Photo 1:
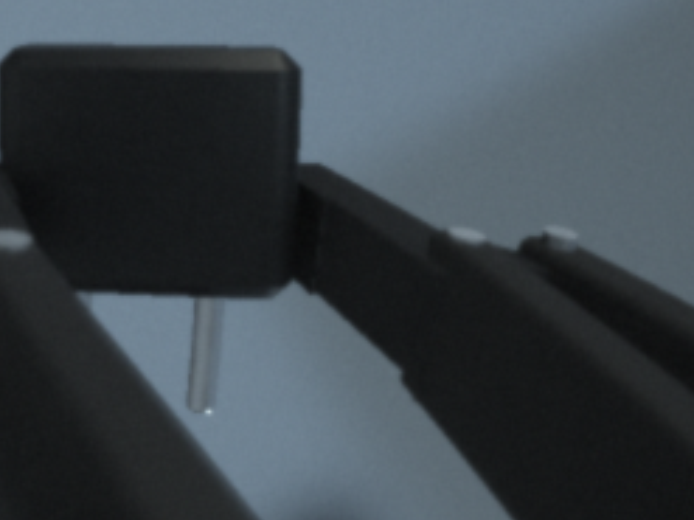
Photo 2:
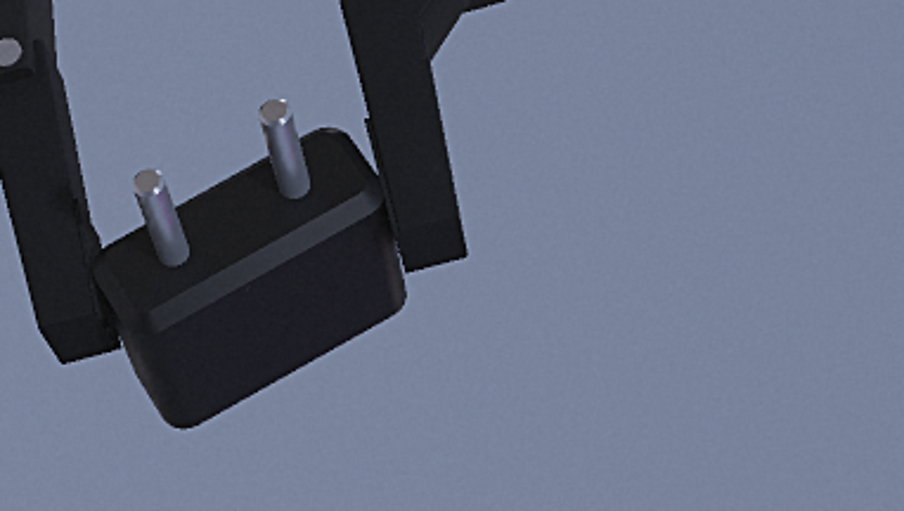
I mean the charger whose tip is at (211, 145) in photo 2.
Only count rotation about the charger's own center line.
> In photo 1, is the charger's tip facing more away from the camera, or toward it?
Away
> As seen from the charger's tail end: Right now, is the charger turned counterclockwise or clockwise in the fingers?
Clockwise
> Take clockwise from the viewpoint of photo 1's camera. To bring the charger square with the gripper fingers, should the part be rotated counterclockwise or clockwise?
Counterclockwise
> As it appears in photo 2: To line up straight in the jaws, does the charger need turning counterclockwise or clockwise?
Clockwise
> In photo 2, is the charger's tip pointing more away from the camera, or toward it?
Toward
